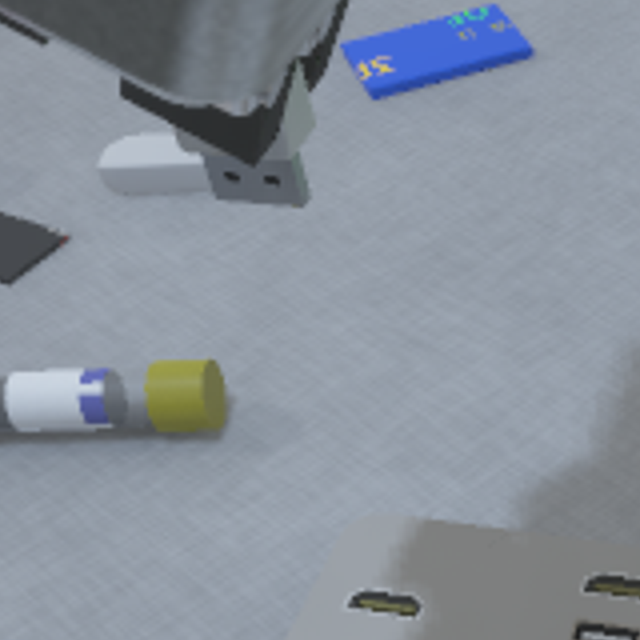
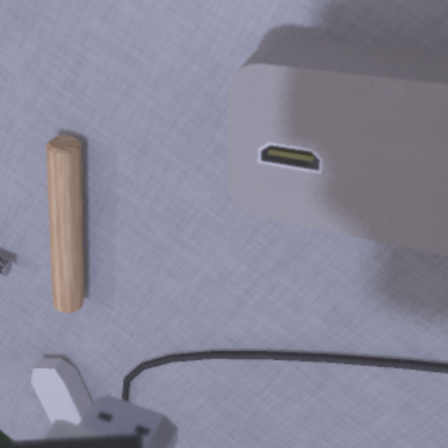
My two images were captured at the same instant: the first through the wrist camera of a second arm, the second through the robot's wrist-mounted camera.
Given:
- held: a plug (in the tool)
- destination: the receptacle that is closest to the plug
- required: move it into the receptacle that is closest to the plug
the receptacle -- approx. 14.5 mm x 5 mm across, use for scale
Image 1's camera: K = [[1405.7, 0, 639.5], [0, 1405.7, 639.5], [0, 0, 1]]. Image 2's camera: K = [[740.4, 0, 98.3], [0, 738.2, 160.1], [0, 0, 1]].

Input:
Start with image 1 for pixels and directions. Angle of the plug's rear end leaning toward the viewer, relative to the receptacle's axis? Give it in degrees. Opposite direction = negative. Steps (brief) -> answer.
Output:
If it were straight, the plug would be seen about 60° from end-on
It's seen about 60° from end-on
Its rear end leans 60 - 60 = 0°
So: 0
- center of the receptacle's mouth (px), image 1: (385, 602)
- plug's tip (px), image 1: (266, 196)
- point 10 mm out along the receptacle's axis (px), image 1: (375, 567)
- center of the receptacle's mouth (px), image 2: (289, 156)
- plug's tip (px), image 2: (136, 413)
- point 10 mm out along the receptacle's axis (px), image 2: (278, 176)
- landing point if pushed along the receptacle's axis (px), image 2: (289, 157)
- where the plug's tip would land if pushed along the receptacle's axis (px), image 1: (385, 603)
